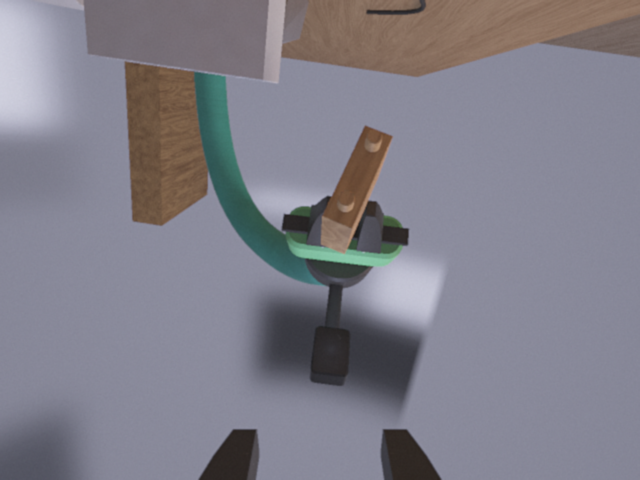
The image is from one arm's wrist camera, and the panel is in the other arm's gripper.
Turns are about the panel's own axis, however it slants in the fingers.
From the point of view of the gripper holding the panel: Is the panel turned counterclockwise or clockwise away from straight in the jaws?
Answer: counterclockwise

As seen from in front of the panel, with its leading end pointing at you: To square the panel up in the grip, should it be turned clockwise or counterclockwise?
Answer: counterclockwise

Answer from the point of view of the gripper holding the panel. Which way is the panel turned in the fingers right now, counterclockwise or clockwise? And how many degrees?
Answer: 17° counterclockwise

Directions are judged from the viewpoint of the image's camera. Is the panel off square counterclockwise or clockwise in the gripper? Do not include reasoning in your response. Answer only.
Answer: clockwise

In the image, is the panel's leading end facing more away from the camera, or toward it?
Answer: toward
